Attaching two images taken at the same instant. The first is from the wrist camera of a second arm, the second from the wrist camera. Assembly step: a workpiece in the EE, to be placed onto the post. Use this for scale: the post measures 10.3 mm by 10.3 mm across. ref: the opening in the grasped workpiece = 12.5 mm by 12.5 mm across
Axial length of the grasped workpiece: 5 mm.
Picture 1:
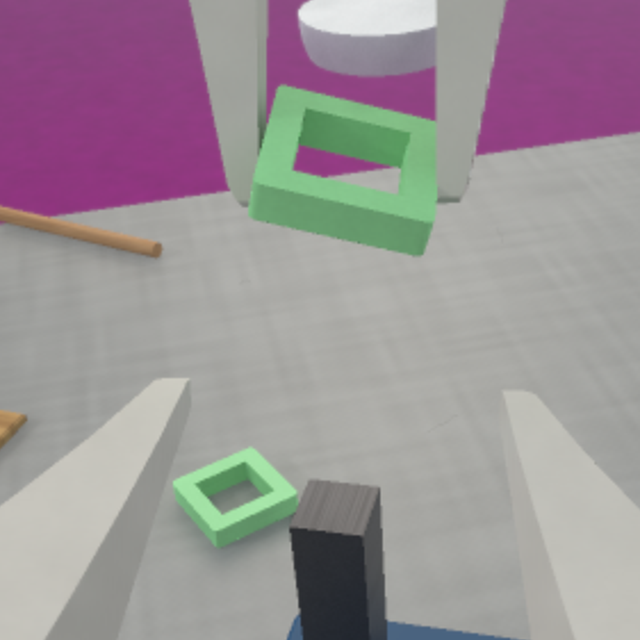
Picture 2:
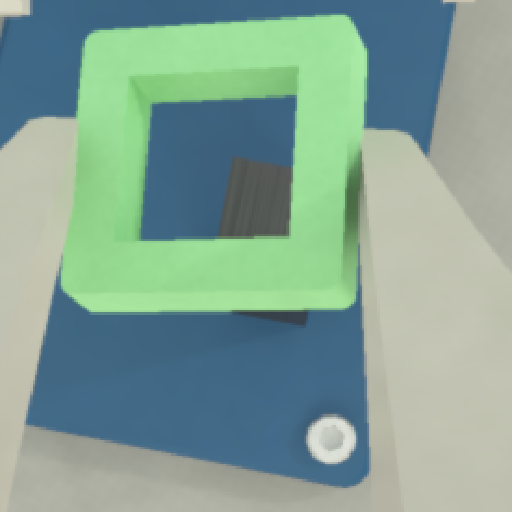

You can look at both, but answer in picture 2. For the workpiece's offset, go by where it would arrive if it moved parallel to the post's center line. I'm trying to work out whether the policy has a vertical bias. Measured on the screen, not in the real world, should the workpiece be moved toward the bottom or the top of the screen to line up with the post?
Top
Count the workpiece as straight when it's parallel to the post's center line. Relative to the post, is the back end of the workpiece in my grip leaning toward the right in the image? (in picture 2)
No
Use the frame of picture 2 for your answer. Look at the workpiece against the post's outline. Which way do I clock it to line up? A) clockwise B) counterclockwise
A
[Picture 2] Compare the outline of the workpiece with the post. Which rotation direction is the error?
Counterclockwise
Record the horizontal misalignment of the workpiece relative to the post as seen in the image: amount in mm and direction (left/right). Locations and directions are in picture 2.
3.7 mm left
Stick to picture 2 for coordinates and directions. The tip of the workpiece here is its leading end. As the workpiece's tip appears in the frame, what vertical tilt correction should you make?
Tip tilted up
